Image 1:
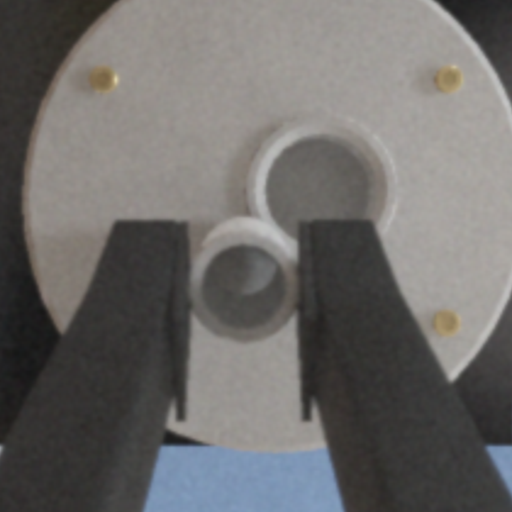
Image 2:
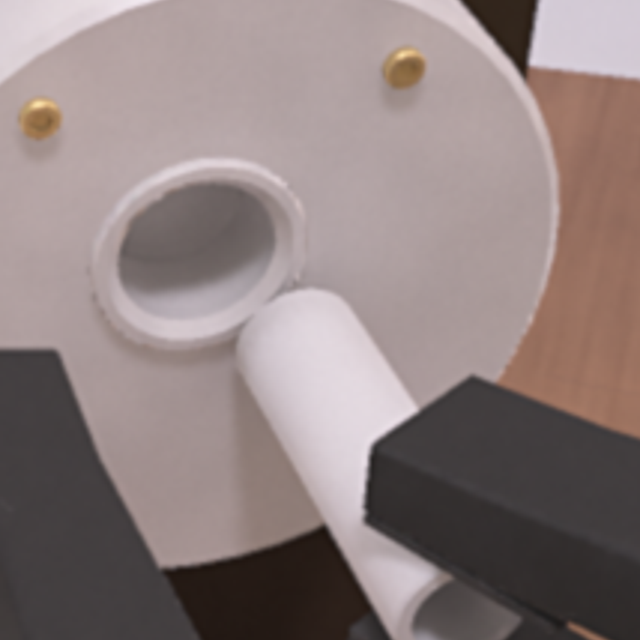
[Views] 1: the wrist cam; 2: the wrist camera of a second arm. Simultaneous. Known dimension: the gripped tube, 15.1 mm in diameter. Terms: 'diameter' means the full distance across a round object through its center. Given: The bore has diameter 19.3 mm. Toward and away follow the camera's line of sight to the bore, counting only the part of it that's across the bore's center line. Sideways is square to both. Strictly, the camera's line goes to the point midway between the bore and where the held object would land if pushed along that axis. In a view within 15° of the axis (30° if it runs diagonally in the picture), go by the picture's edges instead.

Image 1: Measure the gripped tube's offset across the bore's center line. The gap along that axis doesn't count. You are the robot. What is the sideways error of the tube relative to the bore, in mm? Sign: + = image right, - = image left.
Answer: -13 mm
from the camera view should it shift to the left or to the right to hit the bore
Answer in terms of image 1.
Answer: to the right
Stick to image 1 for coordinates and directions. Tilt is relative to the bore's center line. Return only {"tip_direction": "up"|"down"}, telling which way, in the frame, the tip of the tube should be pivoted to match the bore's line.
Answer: {"tip_direction": "down"}
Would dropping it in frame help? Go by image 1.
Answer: No
